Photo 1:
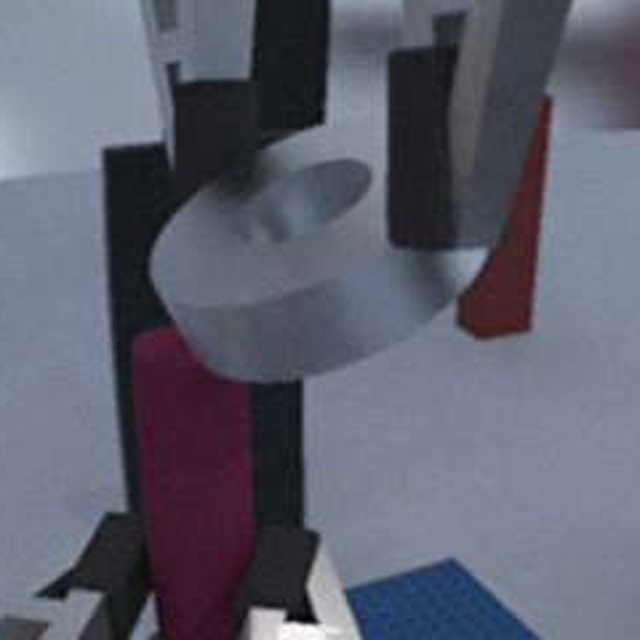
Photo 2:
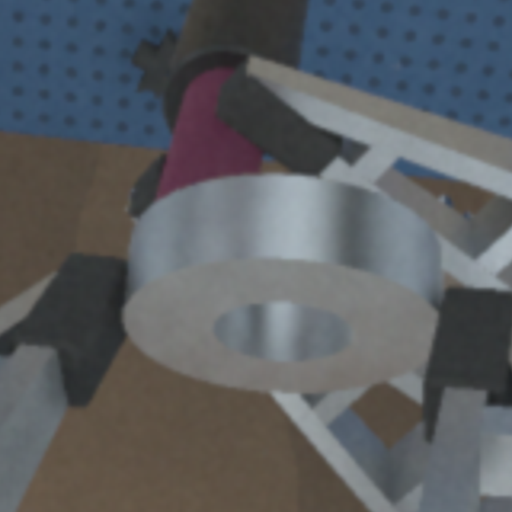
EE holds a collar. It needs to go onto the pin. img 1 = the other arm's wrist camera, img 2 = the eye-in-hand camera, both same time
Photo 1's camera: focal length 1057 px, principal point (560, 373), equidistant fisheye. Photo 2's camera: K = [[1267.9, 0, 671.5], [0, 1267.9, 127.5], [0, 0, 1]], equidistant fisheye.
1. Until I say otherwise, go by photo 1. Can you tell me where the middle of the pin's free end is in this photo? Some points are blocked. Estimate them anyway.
(189, 343)
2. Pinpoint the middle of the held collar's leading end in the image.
(336, 273)
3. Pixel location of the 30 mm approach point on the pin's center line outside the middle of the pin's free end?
(189, 26)
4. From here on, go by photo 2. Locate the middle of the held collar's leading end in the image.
(286, 254)
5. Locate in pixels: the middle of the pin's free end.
(189, 282)
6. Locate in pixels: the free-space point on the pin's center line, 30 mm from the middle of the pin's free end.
(153, 492)
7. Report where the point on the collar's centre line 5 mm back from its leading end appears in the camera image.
(284, 302)
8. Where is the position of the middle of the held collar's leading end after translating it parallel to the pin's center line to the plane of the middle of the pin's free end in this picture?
(291, 204)
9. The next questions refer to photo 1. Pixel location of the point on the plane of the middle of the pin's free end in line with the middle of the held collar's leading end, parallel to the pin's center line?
(334, 361)
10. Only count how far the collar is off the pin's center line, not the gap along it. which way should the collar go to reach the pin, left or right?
left
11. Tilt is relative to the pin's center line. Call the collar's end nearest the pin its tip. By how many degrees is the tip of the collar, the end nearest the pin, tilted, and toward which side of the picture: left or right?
24° to the right
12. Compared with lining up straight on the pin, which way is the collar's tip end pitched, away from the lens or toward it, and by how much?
Away from the lens, 13°
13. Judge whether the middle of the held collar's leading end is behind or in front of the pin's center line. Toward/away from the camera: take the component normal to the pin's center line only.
In front
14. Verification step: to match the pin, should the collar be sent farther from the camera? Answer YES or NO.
YES
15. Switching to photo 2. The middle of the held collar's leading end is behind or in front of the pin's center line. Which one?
In front
